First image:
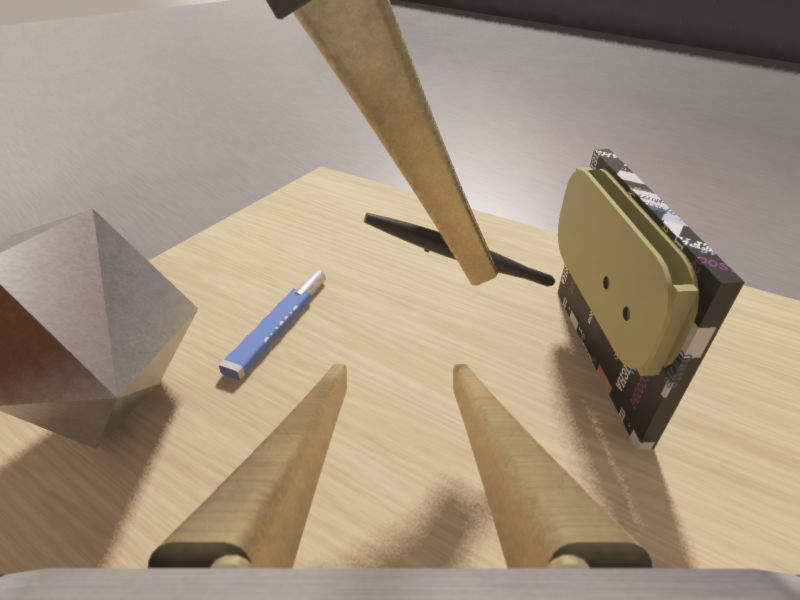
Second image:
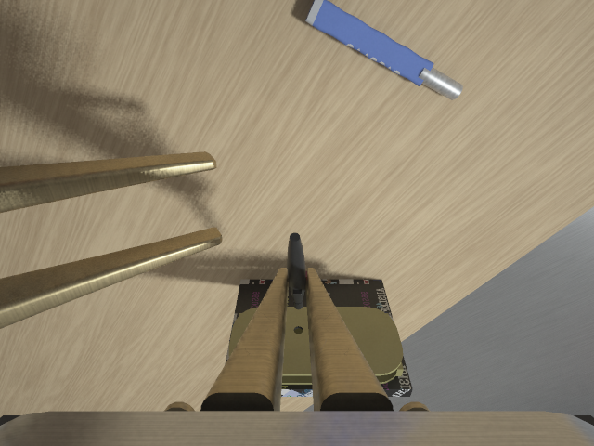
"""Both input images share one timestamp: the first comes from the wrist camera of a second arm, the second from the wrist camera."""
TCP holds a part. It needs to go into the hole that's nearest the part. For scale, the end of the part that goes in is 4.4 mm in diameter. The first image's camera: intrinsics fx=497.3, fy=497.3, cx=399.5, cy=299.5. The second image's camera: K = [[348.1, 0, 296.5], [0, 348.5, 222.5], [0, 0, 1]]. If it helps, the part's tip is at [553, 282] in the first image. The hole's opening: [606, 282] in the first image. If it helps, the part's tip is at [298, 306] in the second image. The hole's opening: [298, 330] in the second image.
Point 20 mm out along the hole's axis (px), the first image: [552, 284]
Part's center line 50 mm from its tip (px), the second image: [296, 265]
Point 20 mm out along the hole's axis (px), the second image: [298, 304]
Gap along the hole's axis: 20.0 mm
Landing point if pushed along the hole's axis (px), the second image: [298, 331]
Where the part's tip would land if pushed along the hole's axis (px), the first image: [607, 280]
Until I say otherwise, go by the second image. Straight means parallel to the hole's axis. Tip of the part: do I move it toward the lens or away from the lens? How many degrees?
Toward the lens, 24°
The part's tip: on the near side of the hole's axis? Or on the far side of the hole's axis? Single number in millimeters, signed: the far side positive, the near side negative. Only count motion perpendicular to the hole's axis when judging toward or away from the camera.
-1.1
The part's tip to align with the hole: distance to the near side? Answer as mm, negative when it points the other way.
-1.1
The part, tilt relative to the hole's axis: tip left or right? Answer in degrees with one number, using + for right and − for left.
1
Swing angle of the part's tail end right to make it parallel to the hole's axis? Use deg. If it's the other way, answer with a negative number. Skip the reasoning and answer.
1
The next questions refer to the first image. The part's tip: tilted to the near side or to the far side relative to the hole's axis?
Far side
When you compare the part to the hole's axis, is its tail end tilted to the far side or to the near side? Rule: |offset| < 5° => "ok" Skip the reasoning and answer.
Near side
